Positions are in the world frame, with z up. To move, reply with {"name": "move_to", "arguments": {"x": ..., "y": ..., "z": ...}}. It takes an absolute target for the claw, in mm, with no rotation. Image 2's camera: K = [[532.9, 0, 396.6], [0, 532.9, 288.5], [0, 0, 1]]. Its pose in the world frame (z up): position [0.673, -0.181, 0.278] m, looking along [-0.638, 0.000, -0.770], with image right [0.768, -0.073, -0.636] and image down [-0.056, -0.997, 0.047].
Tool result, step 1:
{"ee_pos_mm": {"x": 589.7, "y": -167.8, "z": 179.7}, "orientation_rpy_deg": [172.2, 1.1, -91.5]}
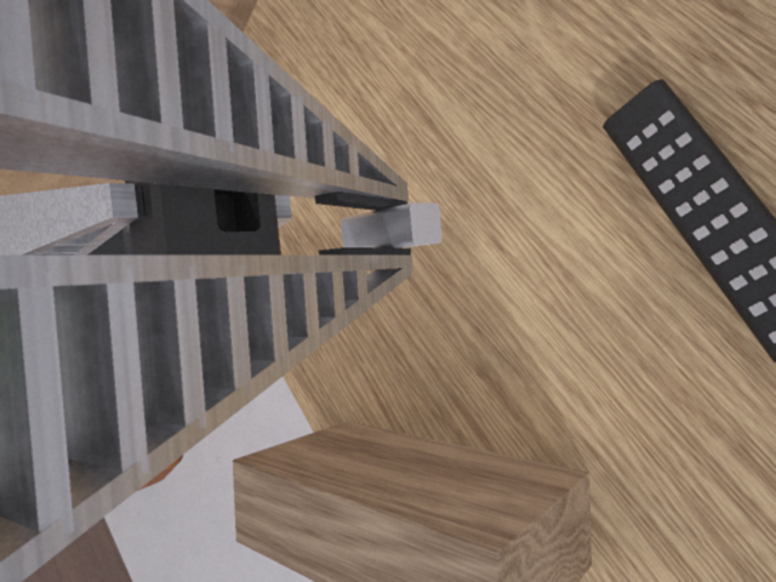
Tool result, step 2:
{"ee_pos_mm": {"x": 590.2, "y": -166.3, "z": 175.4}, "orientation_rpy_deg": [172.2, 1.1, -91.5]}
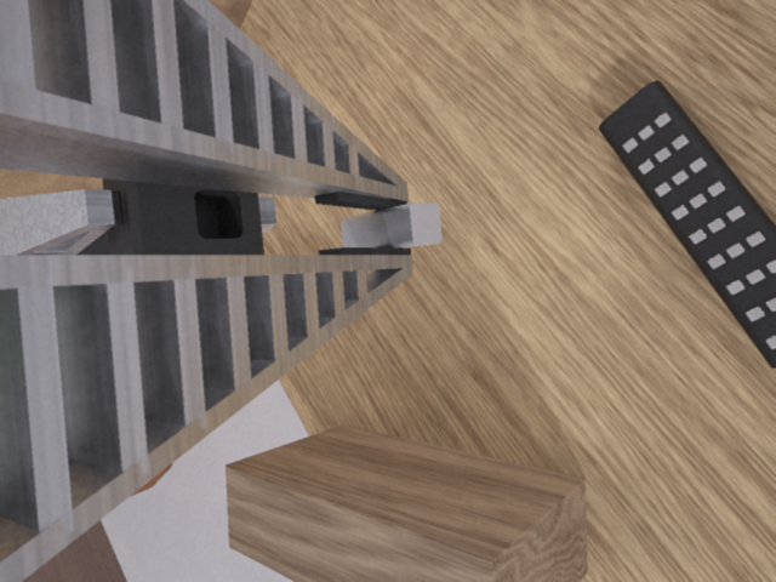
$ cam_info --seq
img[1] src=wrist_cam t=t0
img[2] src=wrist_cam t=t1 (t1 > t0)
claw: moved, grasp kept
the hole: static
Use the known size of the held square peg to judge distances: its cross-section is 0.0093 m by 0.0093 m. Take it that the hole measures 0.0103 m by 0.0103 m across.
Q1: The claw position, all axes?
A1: {"x": 590.2, "y": -166.3, "z": 175.4}

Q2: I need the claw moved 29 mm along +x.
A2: {"name": "move_to", "arguments": {"x": 619.2, "y": -166.3, "z": 175.4}}
